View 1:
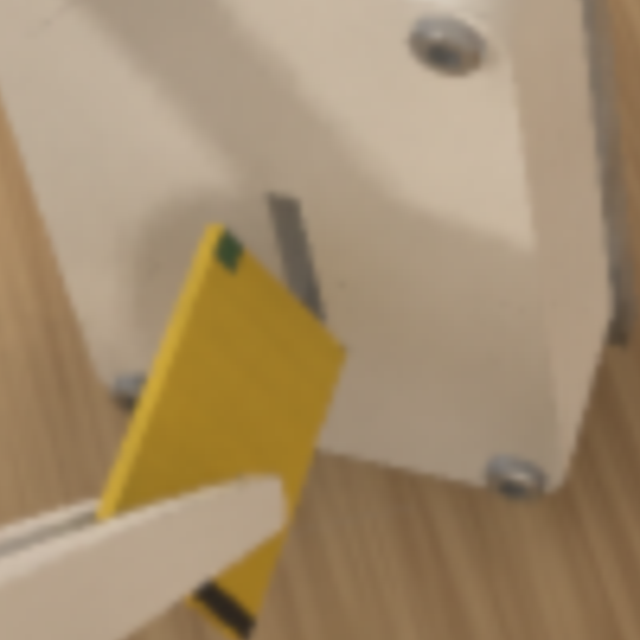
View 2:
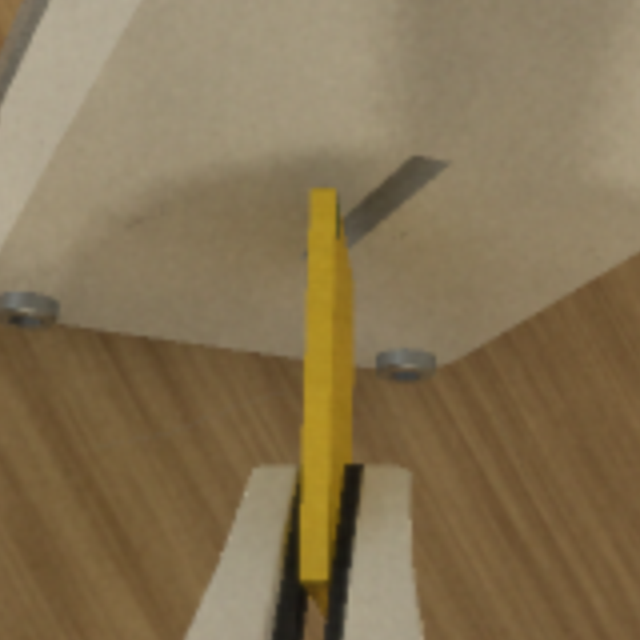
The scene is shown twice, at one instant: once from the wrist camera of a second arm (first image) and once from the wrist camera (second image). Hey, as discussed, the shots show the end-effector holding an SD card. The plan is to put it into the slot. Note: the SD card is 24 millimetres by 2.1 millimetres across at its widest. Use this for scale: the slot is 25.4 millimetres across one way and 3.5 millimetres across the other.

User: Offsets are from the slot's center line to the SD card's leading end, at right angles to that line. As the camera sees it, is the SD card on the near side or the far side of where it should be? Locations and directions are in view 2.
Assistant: the far side

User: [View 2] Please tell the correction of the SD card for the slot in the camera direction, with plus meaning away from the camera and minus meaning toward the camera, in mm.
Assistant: -2.6 mm

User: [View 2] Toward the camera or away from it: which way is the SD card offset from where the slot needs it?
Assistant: Away

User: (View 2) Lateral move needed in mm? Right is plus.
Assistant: 3.0 mm

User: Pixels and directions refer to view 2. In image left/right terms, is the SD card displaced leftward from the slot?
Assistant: Yes

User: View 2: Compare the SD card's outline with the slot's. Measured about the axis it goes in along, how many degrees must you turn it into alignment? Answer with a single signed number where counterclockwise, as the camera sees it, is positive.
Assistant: -27 degrees
